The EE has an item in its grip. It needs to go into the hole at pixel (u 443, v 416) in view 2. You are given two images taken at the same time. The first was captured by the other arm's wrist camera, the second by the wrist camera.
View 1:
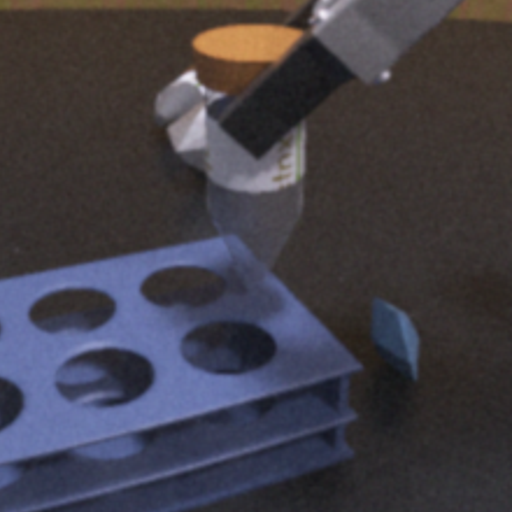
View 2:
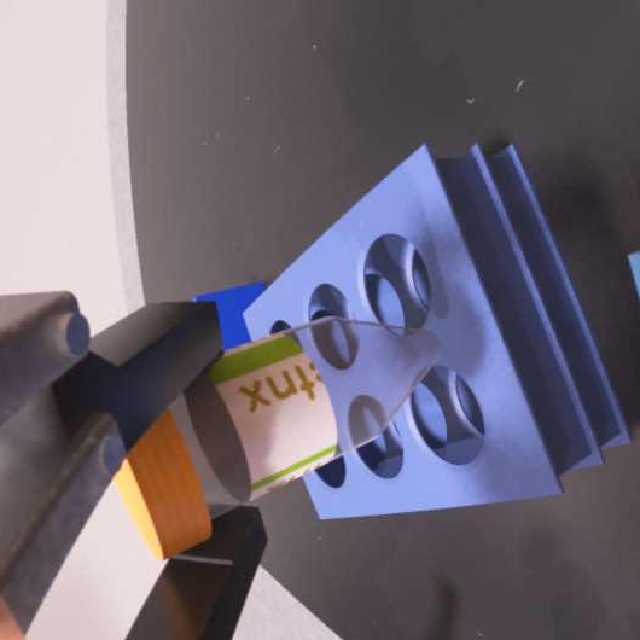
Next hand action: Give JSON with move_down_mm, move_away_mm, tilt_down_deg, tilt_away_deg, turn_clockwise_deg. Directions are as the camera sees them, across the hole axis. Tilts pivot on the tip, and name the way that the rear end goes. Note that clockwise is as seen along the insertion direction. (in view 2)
{"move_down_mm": 18.6, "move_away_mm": 17.5, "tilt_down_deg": -3, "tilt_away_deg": -2, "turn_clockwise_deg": 0}

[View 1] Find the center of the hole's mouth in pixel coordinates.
(228, 343)

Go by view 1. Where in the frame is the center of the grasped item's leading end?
(254, 277)

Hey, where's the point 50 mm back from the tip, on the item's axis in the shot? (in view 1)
(254, 134)

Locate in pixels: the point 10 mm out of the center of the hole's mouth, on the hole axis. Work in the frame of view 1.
(227, 316)

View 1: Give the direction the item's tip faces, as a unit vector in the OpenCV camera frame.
[-0.02, 0.88, 0.48]

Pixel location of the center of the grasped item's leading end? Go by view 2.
(431, 344)

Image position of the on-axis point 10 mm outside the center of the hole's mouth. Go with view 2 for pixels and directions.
(416, 428)

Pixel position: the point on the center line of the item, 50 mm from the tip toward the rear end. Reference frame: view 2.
(250, 419)

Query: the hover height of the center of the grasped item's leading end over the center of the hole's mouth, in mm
9 mm

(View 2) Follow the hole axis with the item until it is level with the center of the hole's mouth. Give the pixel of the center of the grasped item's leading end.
(457, 336)

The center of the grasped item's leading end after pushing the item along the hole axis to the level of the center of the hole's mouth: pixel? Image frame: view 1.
(254, 302)

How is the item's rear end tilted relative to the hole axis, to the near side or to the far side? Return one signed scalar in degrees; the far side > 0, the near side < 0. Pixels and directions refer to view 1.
-3.4

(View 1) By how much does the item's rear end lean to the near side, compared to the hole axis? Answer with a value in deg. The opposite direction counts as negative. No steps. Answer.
+3.4
